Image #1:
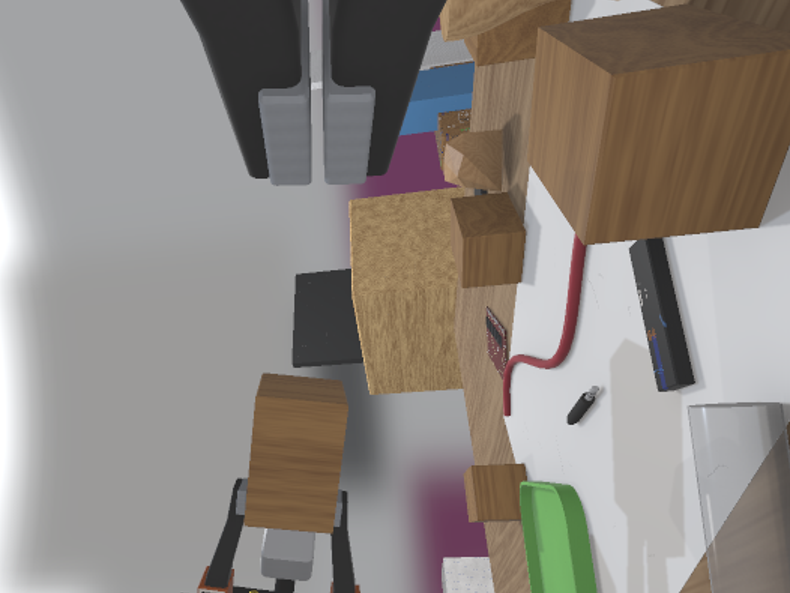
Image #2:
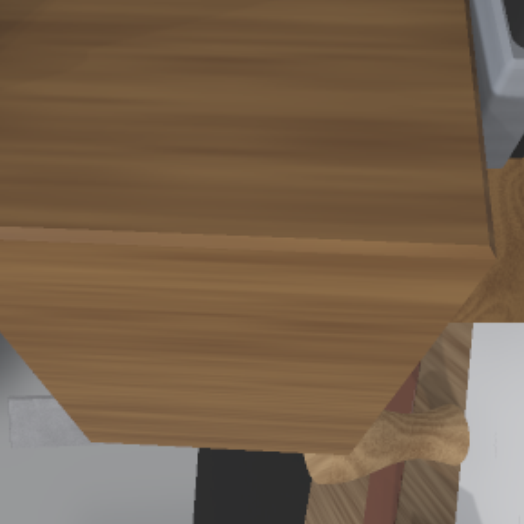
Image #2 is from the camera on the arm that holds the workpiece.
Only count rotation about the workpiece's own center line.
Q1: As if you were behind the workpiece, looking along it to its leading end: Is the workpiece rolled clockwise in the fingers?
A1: Yes
